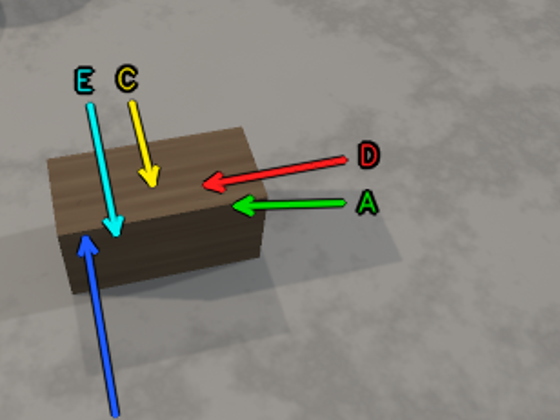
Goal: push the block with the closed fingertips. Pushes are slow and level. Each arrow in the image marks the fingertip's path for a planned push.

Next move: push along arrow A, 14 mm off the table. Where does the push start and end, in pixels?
From (342, 202) to (236, 206)

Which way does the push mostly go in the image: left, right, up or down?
left

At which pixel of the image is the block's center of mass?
(157, 210)

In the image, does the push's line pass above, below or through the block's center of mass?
Through it

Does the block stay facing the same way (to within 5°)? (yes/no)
yes
